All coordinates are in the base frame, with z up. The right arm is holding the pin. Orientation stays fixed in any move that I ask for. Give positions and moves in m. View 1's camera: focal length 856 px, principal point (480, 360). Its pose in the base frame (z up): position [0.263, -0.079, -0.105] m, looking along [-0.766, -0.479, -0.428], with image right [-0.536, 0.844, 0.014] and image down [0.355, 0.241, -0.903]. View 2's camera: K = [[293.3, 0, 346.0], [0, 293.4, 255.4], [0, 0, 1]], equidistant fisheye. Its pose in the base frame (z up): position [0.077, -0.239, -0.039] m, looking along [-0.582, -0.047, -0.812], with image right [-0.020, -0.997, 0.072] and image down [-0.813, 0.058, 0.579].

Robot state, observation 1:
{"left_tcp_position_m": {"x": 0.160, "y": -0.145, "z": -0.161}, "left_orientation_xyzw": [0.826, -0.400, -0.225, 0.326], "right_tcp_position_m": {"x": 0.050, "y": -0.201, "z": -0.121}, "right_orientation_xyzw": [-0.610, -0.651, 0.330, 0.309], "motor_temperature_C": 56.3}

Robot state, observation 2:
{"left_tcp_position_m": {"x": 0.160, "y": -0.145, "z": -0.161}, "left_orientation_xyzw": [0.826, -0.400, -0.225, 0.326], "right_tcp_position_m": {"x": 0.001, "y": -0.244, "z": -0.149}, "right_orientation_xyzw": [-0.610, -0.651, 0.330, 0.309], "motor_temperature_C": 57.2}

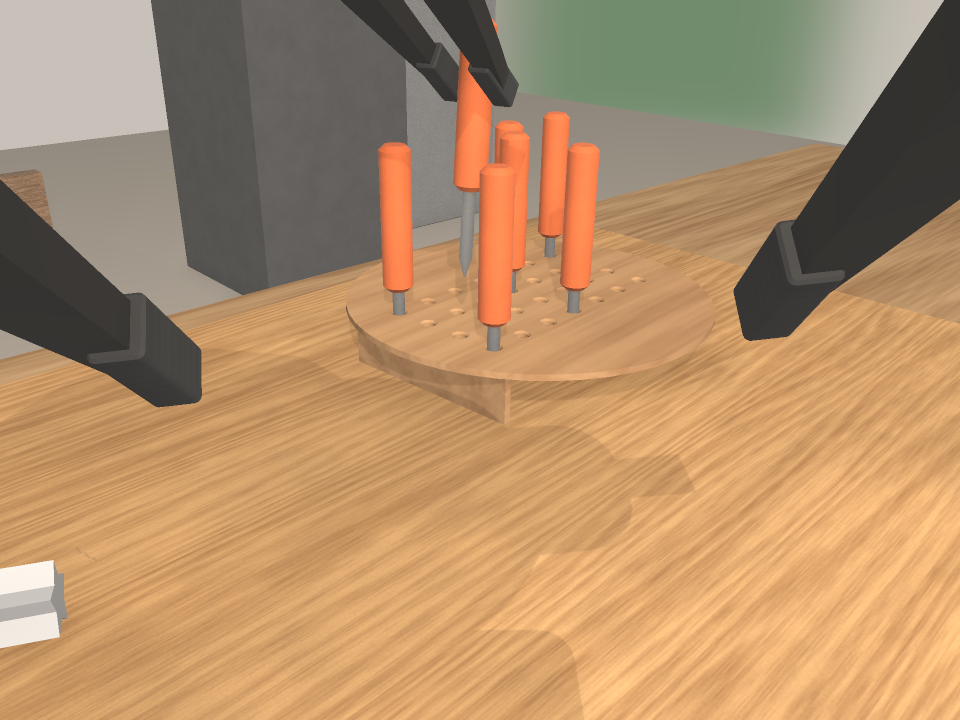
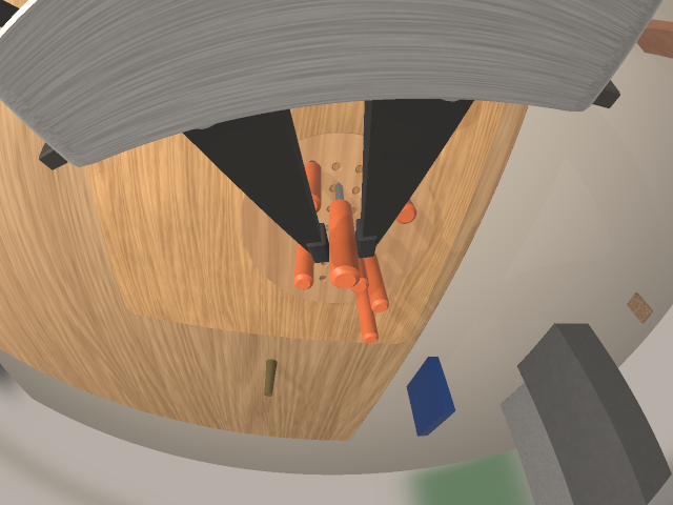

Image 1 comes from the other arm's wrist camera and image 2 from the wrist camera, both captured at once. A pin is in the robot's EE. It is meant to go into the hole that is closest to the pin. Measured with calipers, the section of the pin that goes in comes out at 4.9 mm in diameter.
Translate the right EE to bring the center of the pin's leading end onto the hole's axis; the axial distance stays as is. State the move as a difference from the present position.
{"x": 0.003, "y": 0.000, "z": 0.000}

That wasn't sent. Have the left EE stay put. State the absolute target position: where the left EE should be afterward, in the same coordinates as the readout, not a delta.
{"x": 0.160, "y": -0.145, "z": -0.161}
